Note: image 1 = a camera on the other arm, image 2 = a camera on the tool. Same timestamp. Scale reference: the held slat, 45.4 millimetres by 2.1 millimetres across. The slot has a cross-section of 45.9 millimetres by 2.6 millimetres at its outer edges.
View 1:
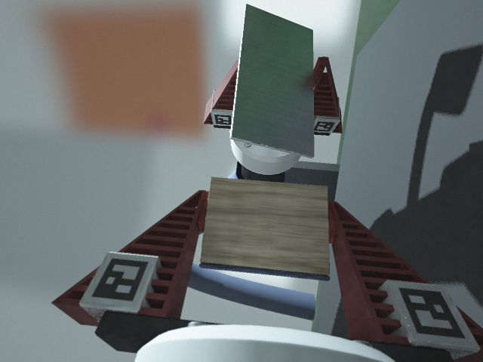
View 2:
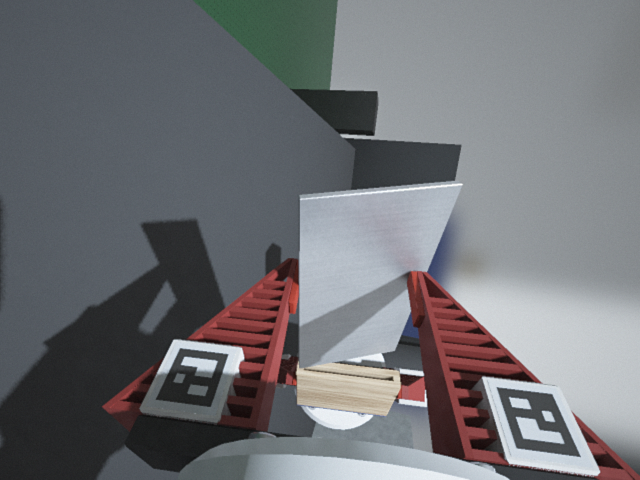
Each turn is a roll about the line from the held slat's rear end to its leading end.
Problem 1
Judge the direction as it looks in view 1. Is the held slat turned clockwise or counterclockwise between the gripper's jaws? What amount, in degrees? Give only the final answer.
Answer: Clockwise, 18°
